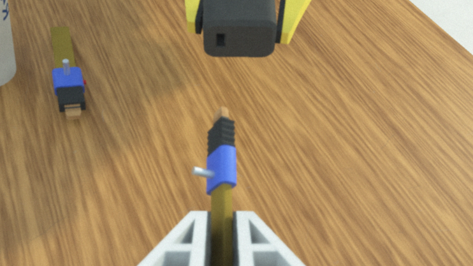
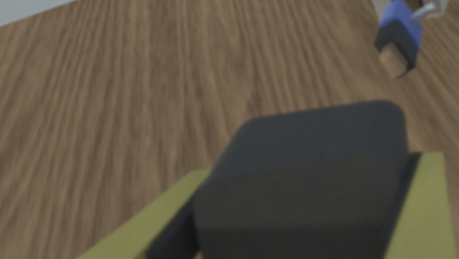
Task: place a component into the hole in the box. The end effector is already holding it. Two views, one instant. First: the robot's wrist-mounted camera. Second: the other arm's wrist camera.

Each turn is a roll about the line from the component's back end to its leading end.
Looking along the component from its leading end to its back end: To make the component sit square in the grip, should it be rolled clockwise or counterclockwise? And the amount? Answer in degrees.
Clockwise, 28 deg
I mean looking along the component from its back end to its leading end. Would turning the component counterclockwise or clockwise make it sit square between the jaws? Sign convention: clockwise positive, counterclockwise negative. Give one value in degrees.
-28
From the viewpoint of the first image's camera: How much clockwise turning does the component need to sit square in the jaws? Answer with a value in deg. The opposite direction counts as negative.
-28
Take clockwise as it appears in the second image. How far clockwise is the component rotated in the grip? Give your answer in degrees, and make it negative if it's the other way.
-28
